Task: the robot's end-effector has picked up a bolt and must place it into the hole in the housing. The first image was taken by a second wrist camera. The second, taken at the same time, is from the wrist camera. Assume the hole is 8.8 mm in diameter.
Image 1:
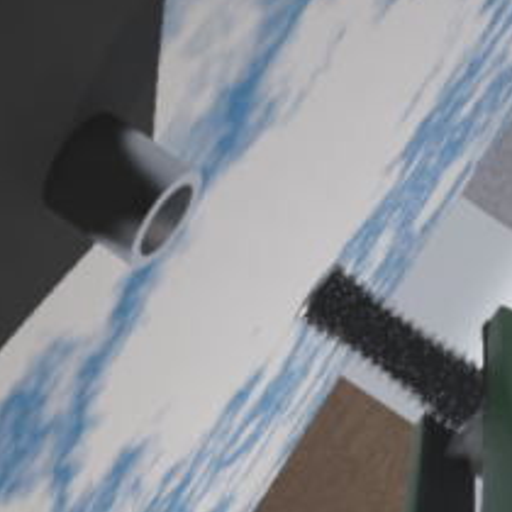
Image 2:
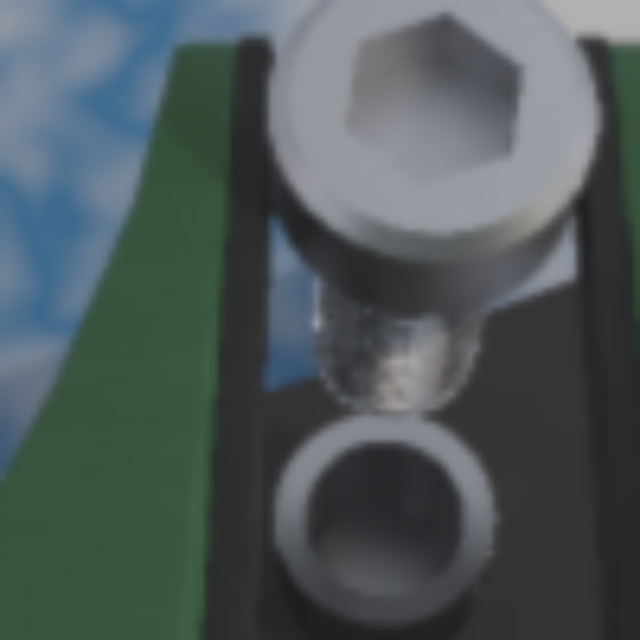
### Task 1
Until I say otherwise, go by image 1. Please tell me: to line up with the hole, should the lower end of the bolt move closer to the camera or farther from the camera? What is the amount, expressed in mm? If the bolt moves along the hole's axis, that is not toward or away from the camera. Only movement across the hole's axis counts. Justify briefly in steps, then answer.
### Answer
Image 1: tip at (315, 289), hole at (166, 220)
Image 2: tip at (392, 343), hole at (384, 517)
Let g be the gap along the axis, d the offset away from image 1's camera, and s the offset downward in image 1
s ≈ -2.7 mm
In image 1 it looks 16.8 mm out along the axis: 0.95 g + 0.31 d = 16.8
In image 2 it looks 8.4 mm out along the axis: 0.26 g + 0.78 d - 0.57 s = 8.4
Solving: g = 16.6 mm, d = 3.3 mm
So: closer, 3.3 mm
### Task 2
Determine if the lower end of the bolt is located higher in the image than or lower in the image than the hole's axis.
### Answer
higher
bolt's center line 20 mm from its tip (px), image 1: (472, 401)
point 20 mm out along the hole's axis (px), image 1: (325, 327)
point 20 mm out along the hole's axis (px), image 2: (392, 406)
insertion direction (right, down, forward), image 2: [-0.02, 0.41, 0.91]
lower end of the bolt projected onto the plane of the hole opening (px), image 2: (386, 442)
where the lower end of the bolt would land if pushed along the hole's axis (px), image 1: (188, 204)
